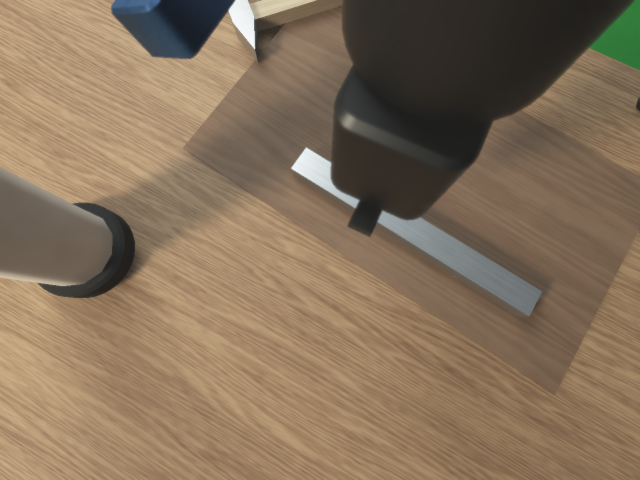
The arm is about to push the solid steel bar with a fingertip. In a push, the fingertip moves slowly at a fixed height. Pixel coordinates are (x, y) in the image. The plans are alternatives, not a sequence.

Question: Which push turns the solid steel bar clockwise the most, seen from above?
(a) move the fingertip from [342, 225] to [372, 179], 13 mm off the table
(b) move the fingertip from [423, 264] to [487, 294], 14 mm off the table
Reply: (a)

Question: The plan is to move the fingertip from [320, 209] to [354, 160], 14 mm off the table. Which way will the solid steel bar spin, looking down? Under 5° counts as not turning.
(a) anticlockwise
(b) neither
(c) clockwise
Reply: c

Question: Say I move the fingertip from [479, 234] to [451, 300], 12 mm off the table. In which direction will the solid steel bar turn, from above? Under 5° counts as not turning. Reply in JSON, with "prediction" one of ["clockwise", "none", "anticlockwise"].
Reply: {"prediction": "clockwise"}

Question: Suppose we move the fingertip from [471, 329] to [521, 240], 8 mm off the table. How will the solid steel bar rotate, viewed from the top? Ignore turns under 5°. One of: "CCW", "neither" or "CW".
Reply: CCW

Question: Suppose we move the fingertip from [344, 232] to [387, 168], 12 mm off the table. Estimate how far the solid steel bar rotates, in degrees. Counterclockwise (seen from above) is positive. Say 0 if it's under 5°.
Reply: -26

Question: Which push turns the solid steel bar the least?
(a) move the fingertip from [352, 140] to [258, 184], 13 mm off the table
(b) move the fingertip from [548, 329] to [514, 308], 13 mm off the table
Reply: (b)
